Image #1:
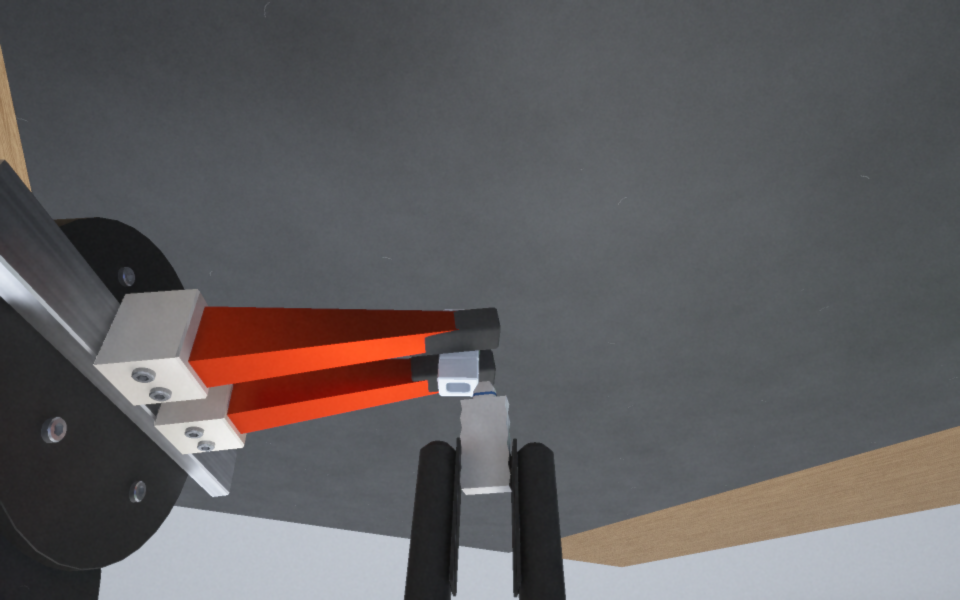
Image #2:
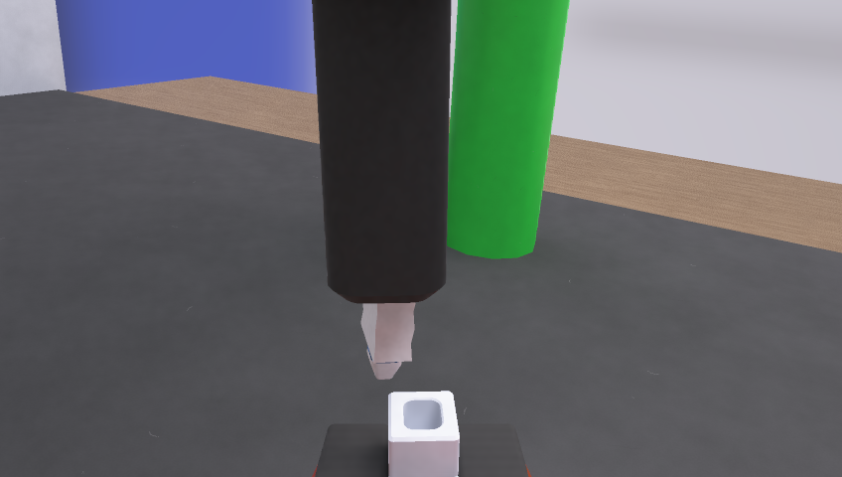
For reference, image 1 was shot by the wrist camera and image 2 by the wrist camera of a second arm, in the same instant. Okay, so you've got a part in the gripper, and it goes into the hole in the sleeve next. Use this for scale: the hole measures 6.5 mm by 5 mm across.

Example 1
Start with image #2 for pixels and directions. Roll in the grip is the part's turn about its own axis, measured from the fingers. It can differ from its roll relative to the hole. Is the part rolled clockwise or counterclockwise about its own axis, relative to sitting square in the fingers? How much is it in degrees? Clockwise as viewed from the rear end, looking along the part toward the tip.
counterclockwise, 10°

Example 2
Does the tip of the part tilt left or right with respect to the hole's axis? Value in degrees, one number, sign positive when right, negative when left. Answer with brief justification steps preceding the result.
Tip at [382, 373]
10 mm back along its center line: [387, 308]
If it were straight, that would be at [381, 309]
The difference has a component of 5.2 px right
At about 7.4 px/mm, that's 5.2 / 7.4 = 0.7 mm
Its rear end leans asin(0.7 / 10) = 4° that way, so its tip points left
So: -4

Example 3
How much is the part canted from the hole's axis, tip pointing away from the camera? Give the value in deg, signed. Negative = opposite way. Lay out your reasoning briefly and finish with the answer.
If it were straight, the part would be seen about 57° from end-on
It's seen about 59° from end-on
Its rear end leans 59 - 57 = 2° away from the camera, so its tip points towards the camera
So: -2

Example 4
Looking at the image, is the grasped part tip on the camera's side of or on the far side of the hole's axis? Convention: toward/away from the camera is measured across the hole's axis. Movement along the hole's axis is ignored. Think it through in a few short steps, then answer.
Image #2: tip at [382, 373], hole at [422, 412]
Image #1: tip at [484, 383], hole at [458, 388]
Let g be the gap along the axis, d the offset away from image #2's camera, and s the offset to the right in image #2
s ≈ -5.3 mm
In image #2 it looks 5.3 mm out along the axis: 0.81 g + 0.59 d + 0.02 s = 5.3
In image #1 it looks 6.6 mm across the axis (right is positive): 1.0 d + 0.05 s = 6.6
Solving: g = 1.7 mm, d = 6.9 mm
So: far side

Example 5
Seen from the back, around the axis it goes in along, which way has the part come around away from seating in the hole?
Counterclockwise

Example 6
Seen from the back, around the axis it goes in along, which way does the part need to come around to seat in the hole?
Clockwise
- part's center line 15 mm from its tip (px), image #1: [485, 441]
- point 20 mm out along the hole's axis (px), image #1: [453, 462]
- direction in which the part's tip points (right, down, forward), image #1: [-0.01, -0.80, 0.60]
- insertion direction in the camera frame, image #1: [0.02, -0.75, 0.66]
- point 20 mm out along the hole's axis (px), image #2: [423, 274]
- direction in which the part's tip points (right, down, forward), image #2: [-0.08, 0.94, 0.33]
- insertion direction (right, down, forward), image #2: [-0.01, 0.93, 0.37]
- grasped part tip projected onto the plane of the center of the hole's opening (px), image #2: [383, 383]
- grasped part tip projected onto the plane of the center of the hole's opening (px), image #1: [484, 377]

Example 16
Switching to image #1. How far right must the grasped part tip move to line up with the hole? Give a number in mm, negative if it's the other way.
-6.8

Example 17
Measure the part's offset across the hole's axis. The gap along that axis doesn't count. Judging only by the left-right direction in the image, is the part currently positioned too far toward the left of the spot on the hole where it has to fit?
No

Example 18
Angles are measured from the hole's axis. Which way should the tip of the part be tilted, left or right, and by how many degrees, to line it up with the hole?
Right, 2 degrees

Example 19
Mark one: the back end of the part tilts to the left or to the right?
right
